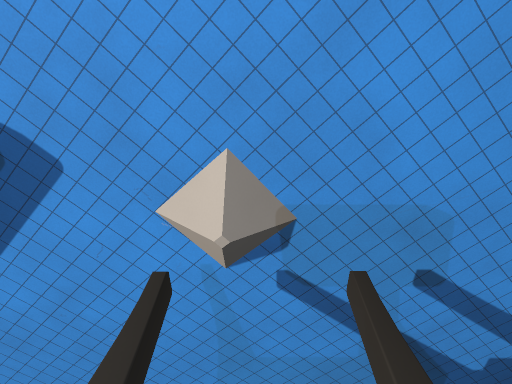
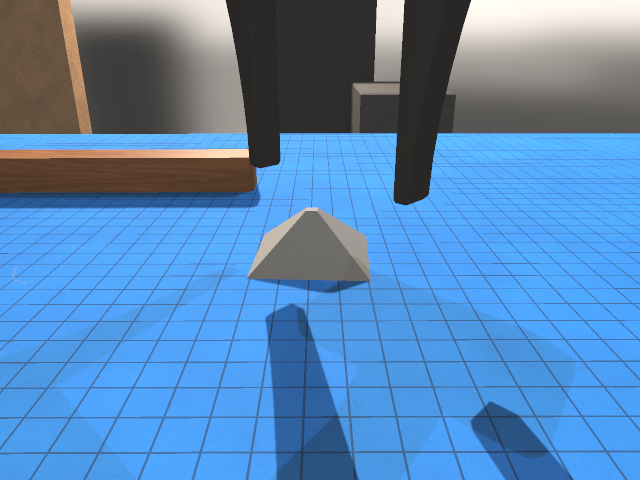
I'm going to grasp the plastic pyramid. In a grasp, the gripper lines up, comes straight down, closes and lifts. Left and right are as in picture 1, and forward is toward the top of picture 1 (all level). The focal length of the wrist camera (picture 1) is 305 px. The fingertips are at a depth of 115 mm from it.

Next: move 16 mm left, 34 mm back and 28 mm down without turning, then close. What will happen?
The fingers miss it, and close on air.

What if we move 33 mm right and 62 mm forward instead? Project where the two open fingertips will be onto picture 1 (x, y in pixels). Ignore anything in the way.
[258, 118] and [499, 116]
